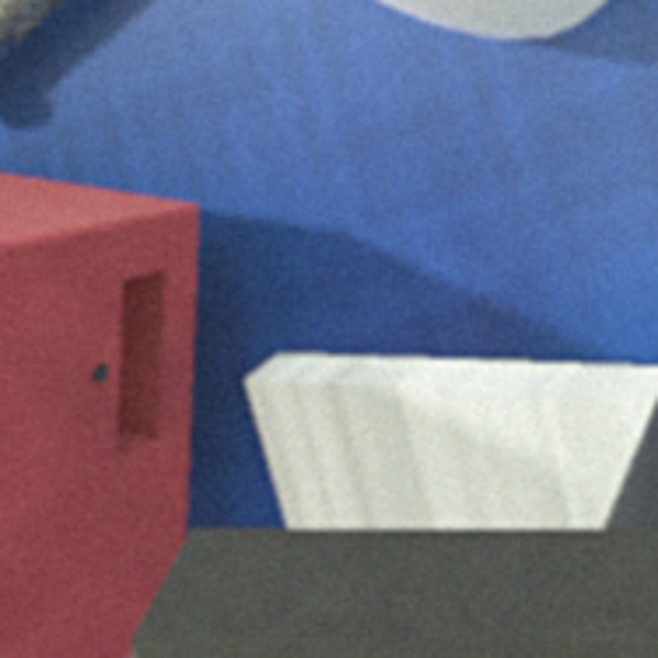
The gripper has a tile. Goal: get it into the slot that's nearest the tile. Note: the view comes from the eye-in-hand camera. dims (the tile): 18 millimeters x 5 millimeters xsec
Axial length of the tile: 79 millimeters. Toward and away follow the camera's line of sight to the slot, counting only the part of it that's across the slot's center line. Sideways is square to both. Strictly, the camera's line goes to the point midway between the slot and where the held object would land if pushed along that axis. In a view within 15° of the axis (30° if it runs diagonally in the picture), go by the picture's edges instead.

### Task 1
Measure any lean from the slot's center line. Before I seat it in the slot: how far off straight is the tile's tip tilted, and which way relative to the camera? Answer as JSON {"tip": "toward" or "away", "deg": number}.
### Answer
{"tip": "away", "deg": 3.8}
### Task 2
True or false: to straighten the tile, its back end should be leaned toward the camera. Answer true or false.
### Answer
false
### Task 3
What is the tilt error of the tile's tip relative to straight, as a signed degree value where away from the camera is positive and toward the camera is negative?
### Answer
+3.8°
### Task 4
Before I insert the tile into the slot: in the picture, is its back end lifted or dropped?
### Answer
Lifted
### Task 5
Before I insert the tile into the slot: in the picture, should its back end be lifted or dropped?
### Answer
Dropped
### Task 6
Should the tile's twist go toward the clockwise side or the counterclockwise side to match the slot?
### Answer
clockwise
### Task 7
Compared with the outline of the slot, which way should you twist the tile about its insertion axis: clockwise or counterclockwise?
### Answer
Twist it clockwise.
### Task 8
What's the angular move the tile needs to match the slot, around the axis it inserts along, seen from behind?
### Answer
16.1 degrees clockwise
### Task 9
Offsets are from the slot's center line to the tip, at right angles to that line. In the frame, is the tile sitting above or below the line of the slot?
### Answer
Below
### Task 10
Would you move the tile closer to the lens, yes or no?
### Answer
No
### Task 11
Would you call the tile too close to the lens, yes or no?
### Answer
Yes
